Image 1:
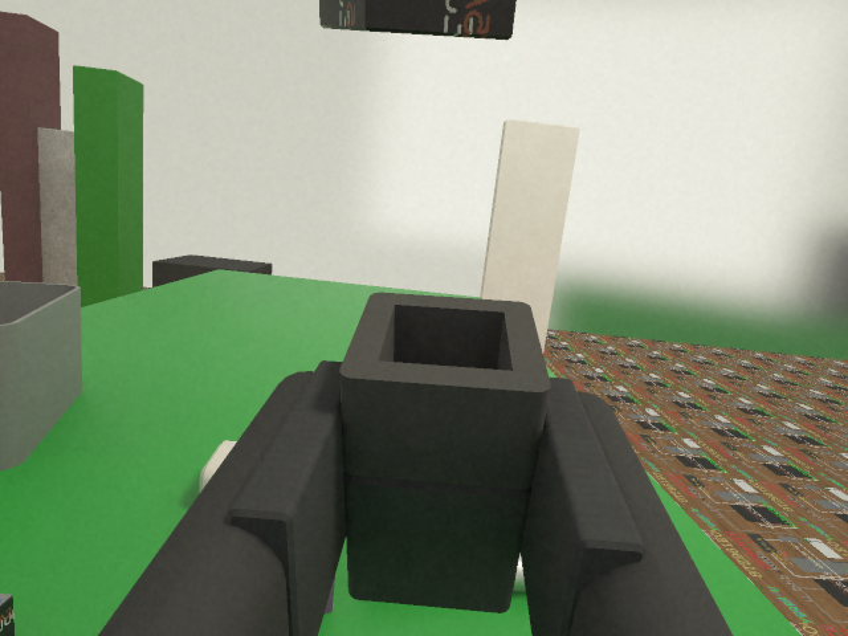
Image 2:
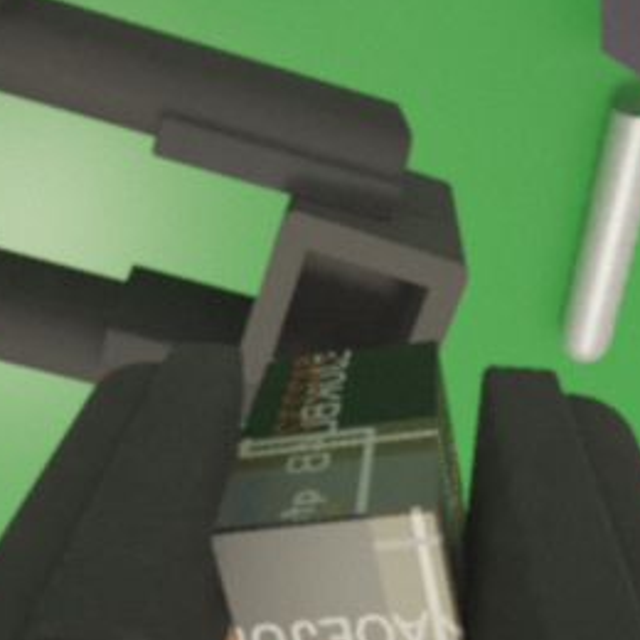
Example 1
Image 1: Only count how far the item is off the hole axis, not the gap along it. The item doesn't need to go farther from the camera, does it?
No, it doesn't.

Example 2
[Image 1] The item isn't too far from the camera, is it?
Yes, it is.

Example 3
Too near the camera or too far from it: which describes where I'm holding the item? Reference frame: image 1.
Too far from it.

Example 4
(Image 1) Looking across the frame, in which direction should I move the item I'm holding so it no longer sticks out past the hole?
To the right.

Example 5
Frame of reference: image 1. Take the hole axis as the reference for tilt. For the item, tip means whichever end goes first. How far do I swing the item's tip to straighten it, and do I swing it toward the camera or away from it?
2°, toward the camera

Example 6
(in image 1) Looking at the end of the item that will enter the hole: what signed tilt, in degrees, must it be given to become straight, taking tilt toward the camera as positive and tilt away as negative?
2°
